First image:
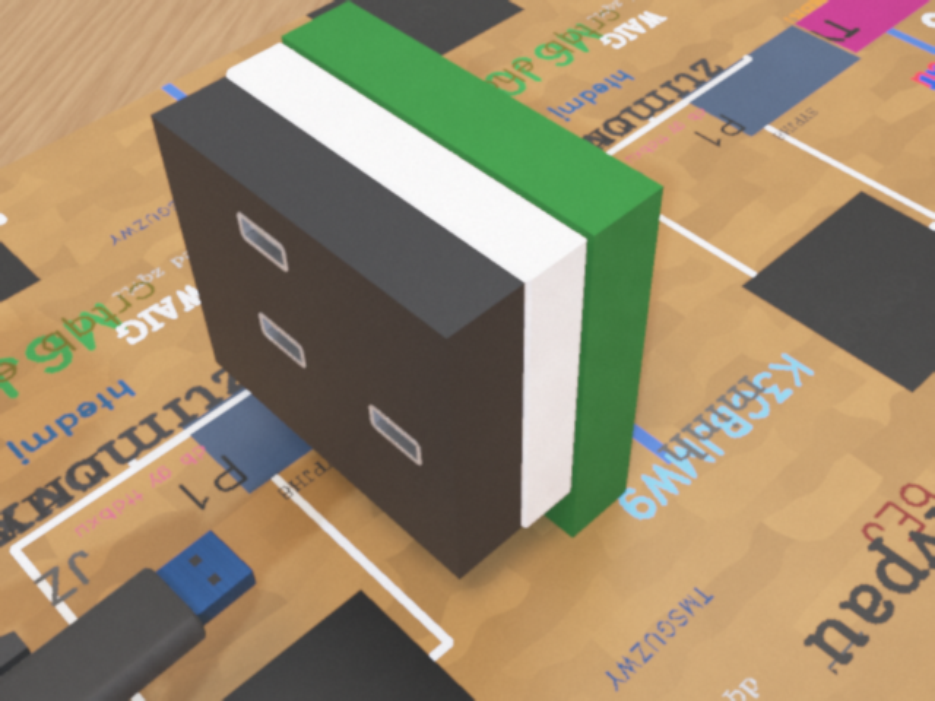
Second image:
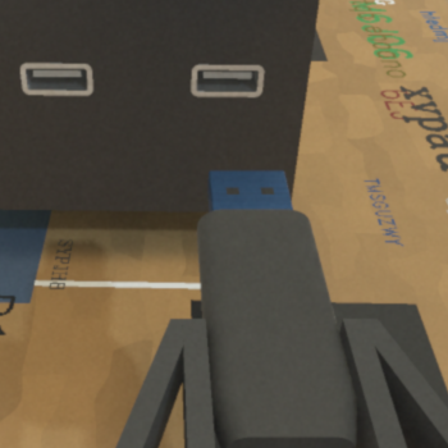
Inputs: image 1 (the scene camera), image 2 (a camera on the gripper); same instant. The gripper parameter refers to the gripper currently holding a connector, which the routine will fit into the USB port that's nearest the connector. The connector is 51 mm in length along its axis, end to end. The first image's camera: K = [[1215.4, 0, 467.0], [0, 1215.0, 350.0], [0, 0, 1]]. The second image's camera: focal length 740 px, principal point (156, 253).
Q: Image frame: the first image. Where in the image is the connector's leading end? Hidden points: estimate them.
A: (234, 556)

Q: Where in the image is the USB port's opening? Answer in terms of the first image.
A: (395, 434)

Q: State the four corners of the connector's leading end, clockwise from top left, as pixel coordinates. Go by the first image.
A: (210, 528), (253, 570), (257, 583), (215, 542)

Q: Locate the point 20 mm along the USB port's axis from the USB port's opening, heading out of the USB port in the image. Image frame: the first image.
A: (311, 496)

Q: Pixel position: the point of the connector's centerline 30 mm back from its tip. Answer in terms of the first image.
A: (86, 671)

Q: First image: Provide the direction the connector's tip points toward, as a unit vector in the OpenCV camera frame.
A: [0.71, -0.55, 0.45]

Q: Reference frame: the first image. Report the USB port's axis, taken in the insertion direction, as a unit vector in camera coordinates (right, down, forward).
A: [0.72, -0.52, 0.45]

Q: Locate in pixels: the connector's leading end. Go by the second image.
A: (245, 181)

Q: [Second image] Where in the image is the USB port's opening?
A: (227, 81)

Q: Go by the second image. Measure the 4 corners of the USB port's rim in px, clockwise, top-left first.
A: (197, 69), (259, 70), (257, 92), (196, 91)

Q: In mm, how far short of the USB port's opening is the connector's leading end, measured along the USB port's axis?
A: 37.8 mm

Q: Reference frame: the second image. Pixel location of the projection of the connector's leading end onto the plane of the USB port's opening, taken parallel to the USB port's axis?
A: (231, 77)

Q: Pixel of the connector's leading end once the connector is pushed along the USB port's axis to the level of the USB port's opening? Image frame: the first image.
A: (397, 434)

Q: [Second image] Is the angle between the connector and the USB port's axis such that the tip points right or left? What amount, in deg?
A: Left, 1°

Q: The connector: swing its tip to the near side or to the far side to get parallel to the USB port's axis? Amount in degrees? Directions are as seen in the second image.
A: Far side, 1°

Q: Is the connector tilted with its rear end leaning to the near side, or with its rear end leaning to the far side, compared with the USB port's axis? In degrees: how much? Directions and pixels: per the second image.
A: Far side, 1°

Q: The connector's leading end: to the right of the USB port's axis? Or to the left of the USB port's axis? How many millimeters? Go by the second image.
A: Right, 0.9 mm

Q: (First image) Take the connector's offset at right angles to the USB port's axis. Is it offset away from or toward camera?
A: Toward

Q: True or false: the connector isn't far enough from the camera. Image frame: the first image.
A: True
